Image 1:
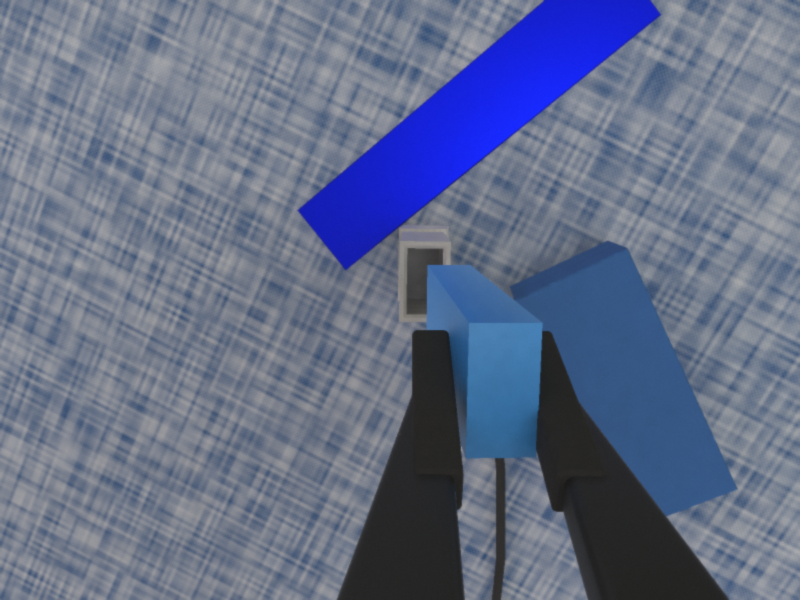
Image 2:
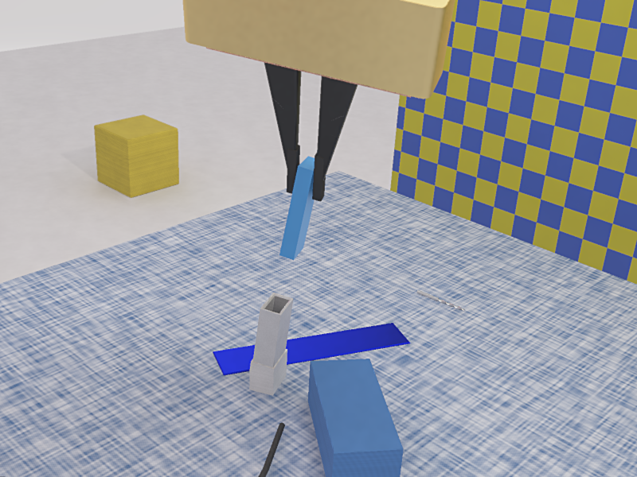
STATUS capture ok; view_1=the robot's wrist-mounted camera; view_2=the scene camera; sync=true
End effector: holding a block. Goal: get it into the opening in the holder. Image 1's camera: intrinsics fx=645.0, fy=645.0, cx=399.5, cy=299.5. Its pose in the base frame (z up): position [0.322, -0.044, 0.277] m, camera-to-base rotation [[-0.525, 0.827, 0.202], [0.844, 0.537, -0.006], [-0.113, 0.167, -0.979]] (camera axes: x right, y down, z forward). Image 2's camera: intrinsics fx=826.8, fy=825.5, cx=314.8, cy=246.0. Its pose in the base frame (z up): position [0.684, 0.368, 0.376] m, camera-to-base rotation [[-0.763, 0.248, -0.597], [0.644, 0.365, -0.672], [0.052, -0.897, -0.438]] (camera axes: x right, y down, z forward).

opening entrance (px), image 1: (424, 282)
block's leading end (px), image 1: (448, 305)
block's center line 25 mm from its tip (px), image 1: (461, 327)
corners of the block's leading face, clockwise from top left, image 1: (427, 264), (470, 264), (468, 345), (426, 345)
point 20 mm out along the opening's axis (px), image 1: (426, 291)
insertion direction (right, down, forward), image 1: [0.01, -0.17, 0.99]
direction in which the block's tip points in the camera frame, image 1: [-0.05, -0.18, 0.98]
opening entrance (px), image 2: (277, 303)
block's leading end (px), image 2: (291, 251)
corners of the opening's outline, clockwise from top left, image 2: (275, 294), (289, 299), (279, 312), (264, 308)
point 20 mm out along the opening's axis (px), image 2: (280, 280)
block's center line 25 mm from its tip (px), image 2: (298, 220)
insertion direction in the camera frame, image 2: [-0.14, 0.87, 0.46]
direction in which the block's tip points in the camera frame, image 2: [-0.20, 0.85, 0.48]
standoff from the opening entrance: 45.0 mm
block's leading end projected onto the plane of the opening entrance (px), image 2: (283, 305)
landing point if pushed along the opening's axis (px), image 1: (439, 280)
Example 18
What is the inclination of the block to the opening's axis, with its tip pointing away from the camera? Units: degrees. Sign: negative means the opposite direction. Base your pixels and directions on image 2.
+1
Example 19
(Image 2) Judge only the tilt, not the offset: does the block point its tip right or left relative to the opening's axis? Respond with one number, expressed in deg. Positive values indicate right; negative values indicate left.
-3
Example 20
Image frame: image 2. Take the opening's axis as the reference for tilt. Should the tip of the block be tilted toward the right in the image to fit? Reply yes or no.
yes
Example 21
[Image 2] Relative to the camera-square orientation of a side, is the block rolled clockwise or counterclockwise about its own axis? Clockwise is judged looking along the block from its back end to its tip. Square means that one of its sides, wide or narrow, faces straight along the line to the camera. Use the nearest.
clockwise
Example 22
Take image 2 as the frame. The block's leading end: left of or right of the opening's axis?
right
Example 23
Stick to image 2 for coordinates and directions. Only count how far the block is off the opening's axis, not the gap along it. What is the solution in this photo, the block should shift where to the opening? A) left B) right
A
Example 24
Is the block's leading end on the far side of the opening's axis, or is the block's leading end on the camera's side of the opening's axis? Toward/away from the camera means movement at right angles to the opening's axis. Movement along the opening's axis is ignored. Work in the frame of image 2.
camera's side
